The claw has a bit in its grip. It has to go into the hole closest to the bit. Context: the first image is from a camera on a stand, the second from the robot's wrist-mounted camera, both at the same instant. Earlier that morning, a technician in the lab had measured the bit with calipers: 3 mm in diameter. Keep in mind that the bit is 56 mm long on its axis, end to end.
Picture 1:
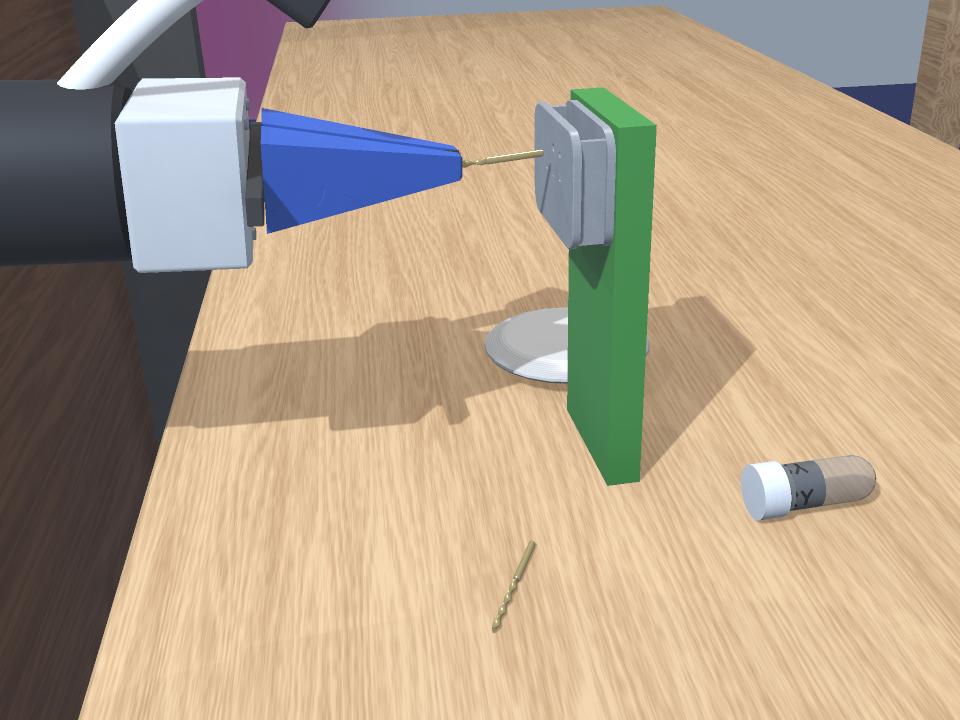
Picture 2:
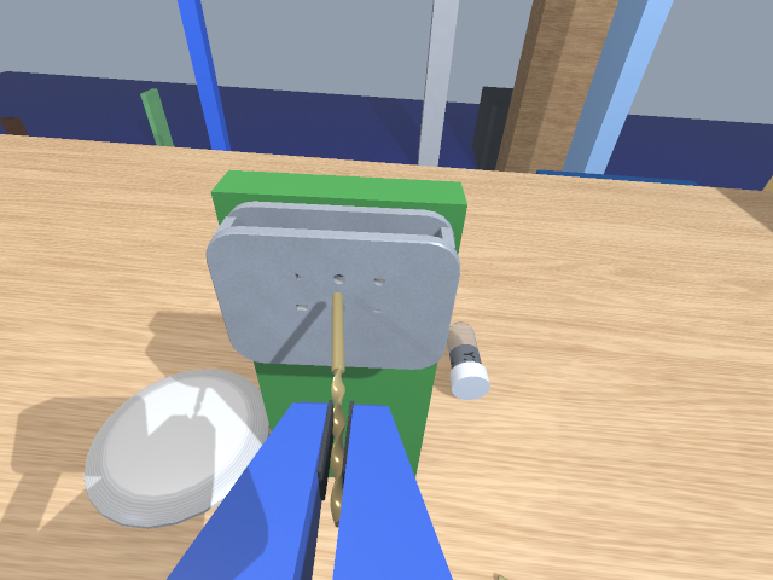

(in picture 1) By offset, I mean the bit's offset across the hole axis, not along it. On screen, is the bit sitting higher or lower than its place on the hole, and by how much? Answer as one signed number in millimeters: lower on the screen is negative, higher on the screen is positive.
-2 mm
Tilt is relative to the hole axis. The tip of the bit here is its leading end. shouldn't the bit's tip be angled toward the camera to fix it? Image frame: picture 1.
yes
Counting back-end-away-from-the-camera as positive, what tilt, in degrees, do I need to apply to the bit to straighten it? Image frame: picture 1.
6 degrees
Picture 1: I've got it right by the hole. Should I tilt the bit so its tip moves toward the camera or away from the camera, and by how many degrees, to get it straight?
Tip toward the camera, 6°
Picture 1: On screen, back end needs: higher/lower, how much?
Higher, 4°
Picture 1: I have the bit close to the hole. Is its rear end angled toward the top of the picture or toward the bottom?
Bottom
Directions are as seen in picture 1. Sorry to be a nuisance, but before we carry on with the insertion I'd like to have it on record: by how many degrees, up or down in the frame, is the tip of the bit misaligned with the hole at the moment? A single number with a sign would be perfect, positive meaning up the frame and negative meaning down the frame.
+4°
